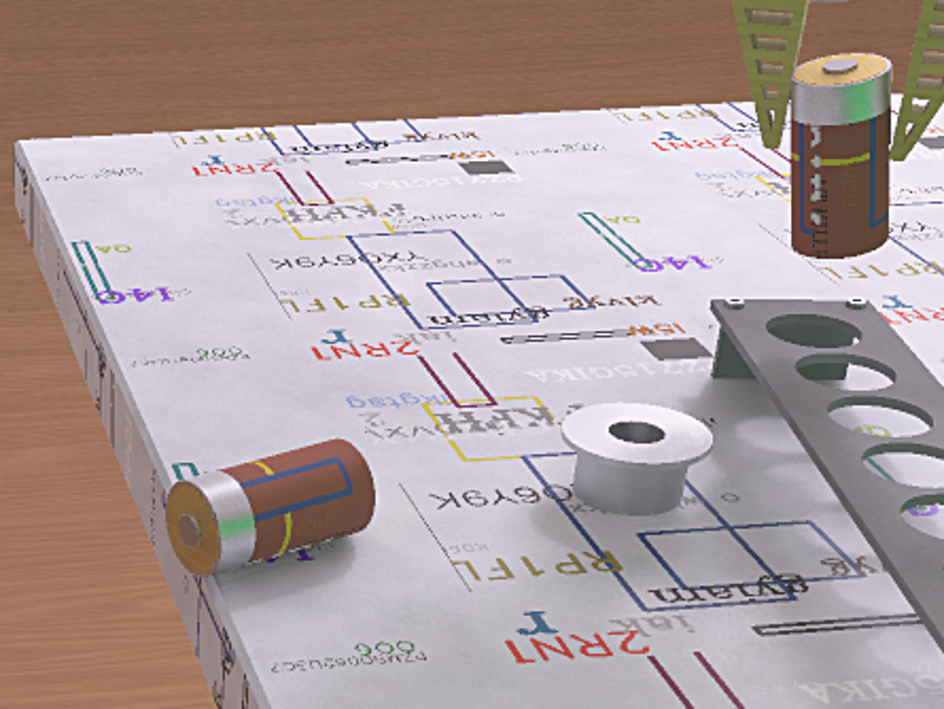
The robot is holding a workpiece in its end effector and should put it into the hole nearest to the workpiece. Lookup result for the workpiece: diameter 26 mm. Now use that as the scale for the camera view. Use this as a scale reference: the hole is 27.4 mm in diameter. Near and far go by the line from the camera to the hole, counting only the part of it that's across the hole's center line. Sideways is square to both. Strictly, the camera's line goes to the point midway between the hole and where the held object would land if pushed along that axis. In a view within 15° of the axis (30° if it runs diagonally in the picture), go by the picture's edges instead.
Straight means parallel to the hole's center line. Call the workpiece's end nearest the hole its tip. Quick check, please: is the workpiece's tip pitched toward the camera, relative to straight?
No
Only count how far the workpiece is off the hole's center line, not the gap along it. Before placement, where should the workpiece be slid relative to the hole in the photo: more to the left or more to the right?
It should be slid more to the left.
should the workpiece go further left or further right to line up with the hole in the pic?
further left
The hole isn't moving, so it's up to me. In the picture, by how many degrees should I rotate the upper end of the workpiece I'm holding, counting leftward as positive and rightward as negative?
-10.6°
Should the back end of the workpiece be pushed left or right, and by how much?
Right, 10.6°
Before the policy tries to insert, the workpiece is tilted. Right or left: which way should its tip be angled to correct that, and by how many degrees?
Left, 10.6 degrees
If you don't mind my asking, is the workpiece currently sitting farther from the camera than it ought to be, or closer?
closer
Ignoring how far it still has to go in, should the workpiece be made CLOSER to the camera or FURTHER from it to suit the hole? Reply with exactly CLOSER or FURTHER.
FURTHER
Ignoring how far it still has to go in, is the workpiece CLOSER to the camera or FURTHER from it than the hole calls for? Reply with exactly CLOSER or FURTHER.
CLOSER
